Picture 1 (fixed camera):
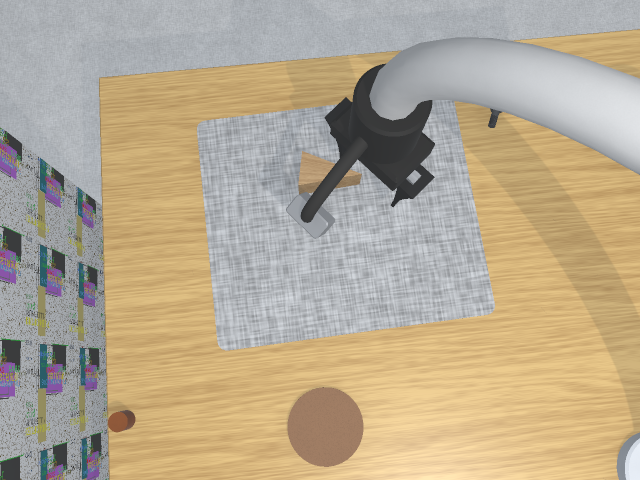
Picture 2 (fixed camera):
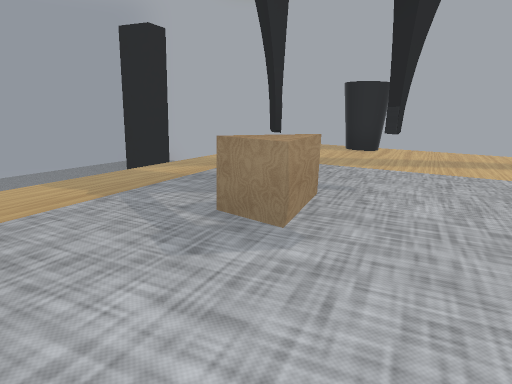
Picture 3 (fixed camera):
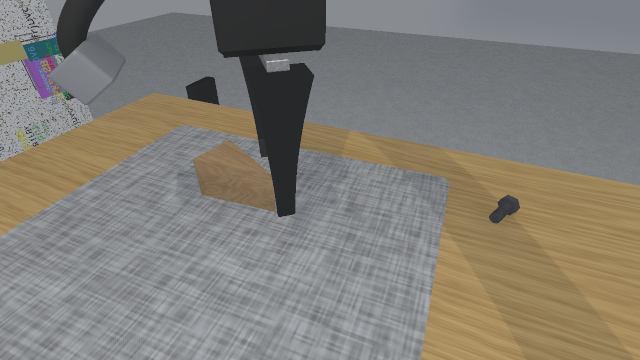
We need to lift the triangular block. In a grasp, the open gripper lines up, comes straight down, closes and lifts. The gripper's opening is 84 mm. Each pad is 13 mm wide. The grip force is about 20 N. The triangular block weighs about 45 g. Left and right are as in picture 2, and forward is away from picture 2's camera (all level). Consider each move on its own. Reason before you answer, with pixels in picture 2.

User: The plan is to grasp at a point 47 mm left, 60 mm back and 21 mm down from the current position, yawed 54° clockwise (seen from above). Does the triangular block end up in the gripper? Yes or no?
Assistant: Open fingertips: (217, 166) and (344, 189)
Their height above the table: 22 mm
Way in: clear.
The fingers overlap it by 20 mm from their tips.
Width at the pads: 42 mm
Once gripped, the pads press on it about 15° from head-on.
Weight: about 45 g
Center of mass: (276, 173), 14 mm horizontally from the middle of where it's gripped
The pads can hold that.
Answer: Yes

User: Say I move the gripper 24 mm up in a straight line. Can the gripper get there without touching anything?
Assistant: Path of the gripper's tip: (336, 133) to (339, 97)
Height above the table: 42 mm to 67 mm
Nothing is in the way.
Answer: Yes

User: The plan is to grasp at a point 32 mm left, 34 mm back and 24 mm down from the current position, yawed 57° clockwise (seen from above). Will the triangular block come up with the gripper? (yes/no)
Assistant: Open fingertips: (246, 165) and (357, 185)
Their height above the table: 19 mm
Way in: clear.
The fingers overlap it by 23 mm from their tips.
Width at the pads: 24 mm
Once gripped, the pads press on it about 15° from head-on.
Weight: about 45 g
Center of mass: (276, 173), 16 mm horizontally from the middle of where it's gripped
The pads can hold that.
Answer: yes

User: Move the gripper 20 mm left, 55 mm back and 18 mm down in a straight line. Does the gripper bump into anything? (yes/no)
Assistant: Path of the gripper's tip: (336, 133) to (320, 171)
Height above the table: 42 mm to 24 mm
After 13 mm, a finger hits the triangular block at (274, 134).
Answer: yes

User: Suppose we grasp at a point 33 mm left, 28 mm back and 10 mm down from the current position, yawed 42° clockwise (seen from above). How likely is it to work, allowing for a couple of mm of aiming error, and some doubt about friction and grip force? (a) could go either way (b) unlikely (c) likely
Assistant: Open fingertips: (234, 146) and (361, 157)
Their height above the table: 32 mm
Way in: clear.
The fingers overlap it by 10 mm from their tips.
Width at the pads: 22 mm
Once gripped, the pads press on it about 15° from head-on.
Weight: about 45 g
Center of mass: (276, 173), 20 mm horizontally from the middle of where it's gripped
The pads can hold that.
Answer: c

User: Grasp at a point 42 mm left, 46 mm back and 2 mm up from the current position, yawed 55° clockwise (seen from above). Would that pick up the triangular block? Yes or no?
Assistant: Open fingertips: (229, 128) and (350, 137)
Their height above the table: 44 mm
Way in: clear.
Between the pads: nothing. They close 2 mm short of it.
Answer: No

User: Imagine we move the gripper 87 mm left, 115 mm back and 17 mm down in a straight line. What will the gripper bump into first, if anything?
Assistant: Path of the gripper's tip: (336, 133) to (169, 191)
Height above the table: 42 mm to 25 mm
After 24 mm, a finger hits the triangular block at (258, 134).
Answer: The triangular block

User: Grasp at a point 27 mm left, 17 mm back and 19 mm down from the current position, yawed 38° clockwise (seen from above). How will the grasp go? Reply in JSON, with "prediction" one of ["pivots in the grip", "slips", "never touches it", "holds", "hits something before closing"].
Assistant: Open fingertips: (242, 157) and (365, 168)
Their height above the table: 24 mm
Way in: clear.
The fingers overlap it by 18 mm from their tips.
Width at the pads: 14 mm
Once gripped, the pads press on it about 15° from head-on.
Weight: about 45 g
Center of mass: (276, 173), 33 mm horizontally from the middle of where it's gripped
The pads can hold that.
Answer: {"prediction": "holds"}
